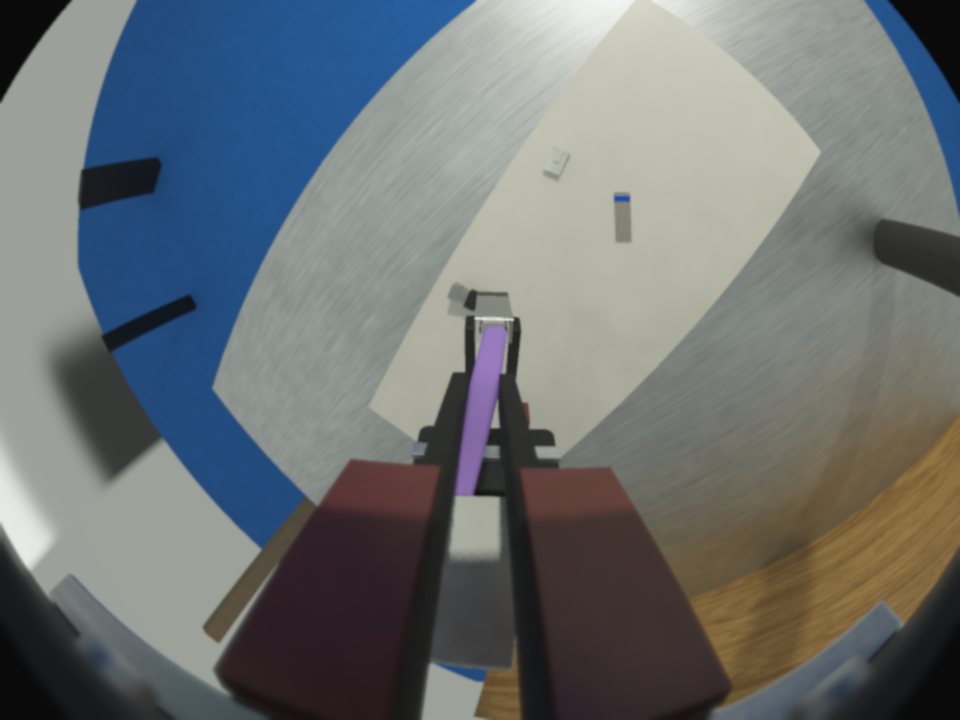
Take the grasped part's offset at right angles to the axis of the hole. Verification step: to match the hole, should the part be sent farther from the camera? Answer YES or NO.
YES
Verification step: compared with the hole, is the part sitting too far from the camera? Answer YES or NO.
NO
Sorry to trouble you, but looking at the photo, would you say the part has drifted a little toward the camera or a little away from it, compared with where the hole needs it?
toward
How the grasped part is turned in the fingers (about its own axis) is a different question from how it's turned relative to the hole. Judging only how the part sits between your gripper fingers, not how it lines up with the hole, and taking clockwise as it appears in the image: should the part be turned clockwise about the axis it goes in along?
Yes
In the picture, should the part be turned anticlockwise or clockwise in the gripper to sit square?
clockwise
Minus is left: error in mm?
1 mm
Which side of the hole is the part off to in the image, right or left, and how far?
Right, 1 mm
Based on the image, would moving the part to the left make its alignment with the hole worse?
No
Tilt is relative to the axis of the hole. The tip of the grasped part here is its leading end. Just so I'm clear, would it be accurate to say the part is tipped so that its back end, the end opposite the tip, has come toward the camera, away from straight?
No
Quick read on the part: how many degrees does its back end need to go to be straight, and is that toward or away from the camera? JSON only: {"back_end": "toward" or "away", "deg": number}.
{"back_end": "toward", "deg": 4}
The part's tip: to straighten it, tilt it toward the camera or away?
Away, by 4°.
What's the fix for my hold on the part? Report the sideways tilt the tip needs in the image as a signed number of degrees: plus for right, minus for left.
-6°
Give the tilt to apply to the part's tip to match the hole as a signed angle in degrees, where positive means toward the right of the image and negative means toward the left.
-6°
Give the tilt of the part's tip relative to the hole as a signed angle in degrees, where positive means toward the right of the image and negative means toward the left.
+6°
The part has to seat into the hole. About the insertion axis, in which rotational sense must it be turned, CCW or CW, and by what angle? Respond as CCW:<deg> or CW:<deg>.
CW:8
